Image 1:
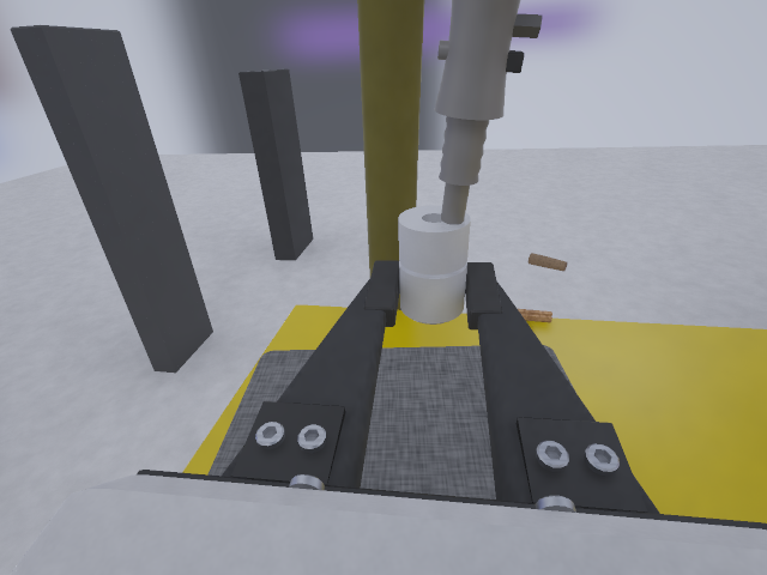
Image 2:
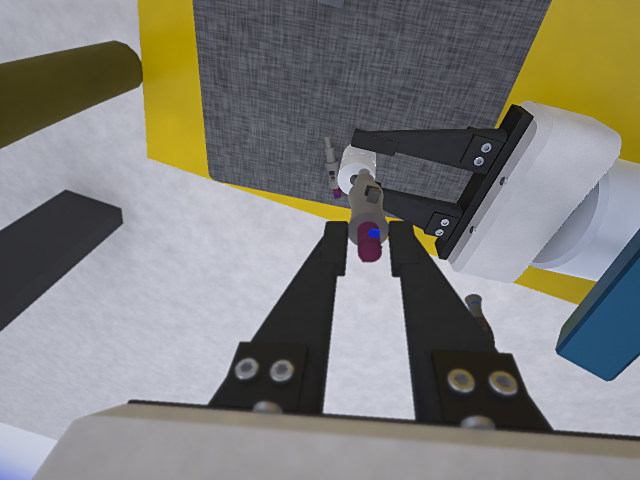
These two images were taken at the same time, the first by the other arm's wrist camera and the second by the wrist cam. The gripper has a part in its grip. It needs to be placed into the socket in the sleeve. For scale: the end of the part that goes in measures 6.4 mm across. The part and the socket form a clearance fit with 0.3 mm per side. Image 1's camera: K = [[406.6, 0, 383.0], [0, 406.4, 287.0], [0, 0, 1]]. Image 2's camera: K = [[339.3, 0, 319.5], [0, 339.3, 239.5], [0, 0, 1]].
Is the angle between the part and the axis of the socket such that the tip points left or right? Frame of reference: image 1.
left
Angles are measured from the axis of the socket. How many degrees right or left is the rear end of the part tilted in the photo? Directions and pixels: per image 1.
5° right.
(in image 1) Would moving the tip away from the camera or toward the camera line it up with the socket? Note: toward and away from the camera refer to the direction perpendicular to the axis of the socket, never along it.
away
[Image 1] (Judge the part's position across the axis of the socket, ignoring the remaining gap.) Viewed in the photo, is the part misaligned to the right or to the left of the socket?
Right
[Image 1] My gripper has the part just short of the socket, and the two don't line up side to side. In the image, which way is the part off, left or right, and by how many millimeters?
Right, 5.1 mm
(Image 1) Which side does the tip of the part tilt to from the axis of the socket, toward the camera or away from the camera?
away
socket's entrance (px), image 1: [434, 217]
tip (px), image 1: [452, 219]
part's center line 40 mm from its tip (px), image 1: [477, 53]
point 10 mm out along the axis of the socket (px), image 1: [435, 183]
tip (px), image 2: [364, 174]
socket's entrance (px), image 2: [356, 180]
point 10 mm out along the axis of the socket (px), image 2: [354, 189]
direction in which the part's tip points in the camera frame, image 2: [0.08, -0.54, 0.84]
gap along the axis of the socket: 0.6 mm
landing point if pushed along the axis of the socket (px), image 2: [364, 173]
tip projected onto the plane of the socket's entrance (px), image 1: [452, 222]
